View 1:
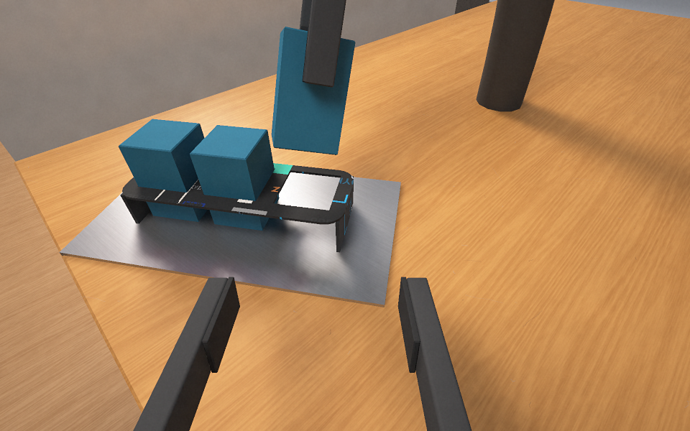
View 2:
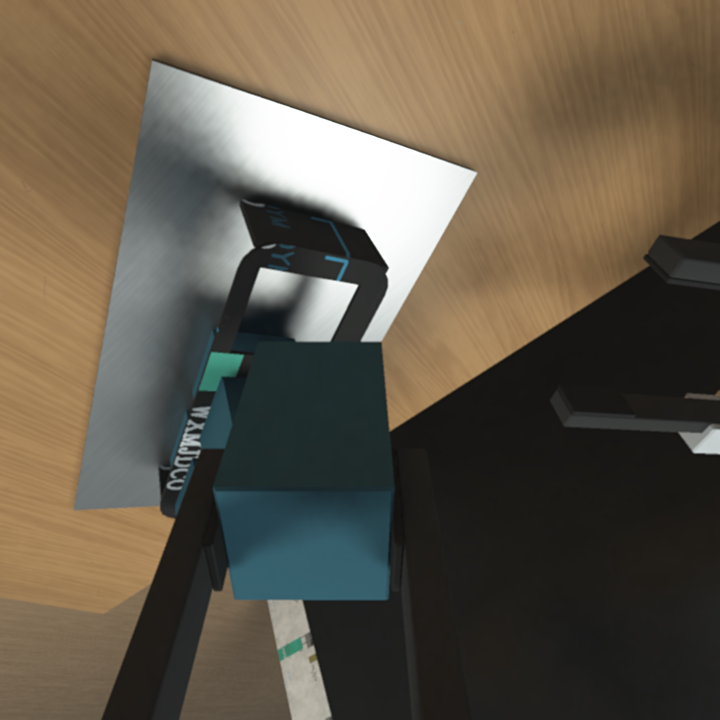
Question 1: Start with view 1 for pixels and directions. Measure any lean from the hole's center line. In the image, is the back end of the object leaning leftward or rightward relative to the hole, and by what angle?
Rightward, 13°
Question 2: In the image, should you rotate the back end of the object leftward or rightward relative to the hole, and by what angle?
Leftward, 13°
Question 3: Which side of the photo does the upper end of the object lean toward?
The right.
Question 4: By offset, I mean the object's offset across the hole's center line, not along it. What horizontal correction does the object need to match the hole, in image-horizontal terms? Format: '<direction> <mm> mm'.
right 1.0 mm
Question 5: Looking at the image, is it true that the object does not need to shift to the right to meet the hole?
No
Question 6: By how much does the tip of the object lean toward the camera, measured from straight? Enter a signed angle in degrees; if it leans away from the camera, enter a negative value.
19°
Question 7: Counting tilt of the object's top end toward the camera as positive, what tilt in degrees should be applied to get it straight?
19°
